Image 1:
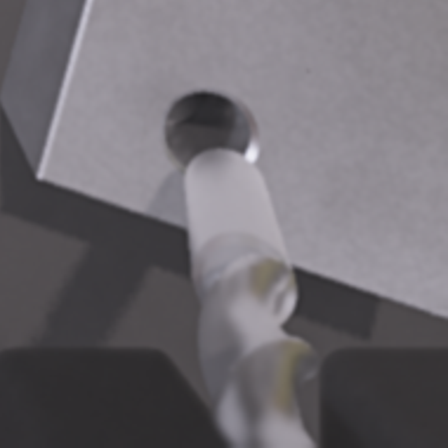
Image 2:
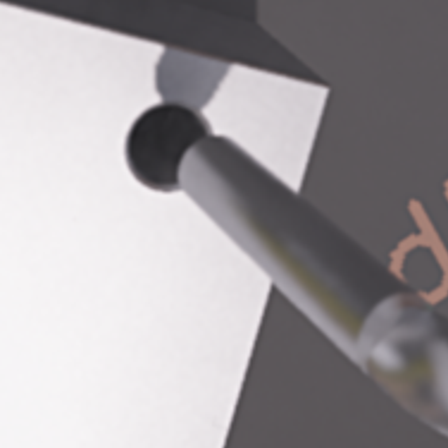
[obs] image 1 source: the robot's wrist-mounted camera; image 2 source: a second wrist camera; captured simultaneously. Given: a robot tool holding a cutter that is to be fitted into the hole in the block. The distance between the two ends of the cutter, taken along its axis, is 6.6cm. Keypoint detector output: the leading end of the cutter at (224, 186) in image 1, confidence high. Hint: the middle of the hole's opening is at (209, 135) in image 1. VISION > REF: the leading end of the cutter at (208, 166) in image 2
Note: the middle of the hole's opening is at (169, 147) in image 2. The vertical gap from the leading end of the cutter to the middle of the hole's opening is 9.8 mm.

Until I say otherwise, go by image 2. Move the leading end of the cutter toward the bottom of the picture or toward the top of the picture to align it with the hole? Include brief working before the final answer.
Leading end at (208, 166), hole at (169, 147)
Gap along the axis ≈ 9.8 mm
Pushed straight in, it lands at (184, 131)
Its miss has a component of 14.6 px toward the top of the picture
Scale that way ≈ 10.0 px/mm
Offset = 14.6 / 10.0 = 1.5 mm
Answer: Down

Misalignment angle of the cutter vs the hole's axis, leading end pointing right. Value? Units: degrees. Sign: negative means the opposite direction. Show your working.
Leading end at (208, 166)
30 mm back along its center line: (407, 346)
If it were straight, that would be at (314, 316)
The difference has a component of 99.0 px right
At about 13.71 px/mm, that's 99.0 / 13.71 = 7.2 mm
Its back end leans asin(7.2 / 30) = 14° that way, so its leading end points left
Answer: -14

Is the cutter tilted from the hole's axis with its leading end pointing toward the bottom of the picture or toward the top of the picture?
Up

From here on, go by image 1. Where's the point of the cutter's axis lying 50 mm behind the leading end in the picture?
(265, 392)

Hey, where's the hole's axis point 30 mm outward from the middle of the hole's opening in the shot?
(327, 265)

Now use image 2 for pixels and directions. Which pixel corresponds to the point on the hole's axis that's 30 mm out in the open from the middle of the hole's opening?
(253, 277)

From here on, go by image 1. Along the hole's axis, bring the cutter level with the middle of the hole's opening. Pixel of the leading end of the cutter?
(193, 149)
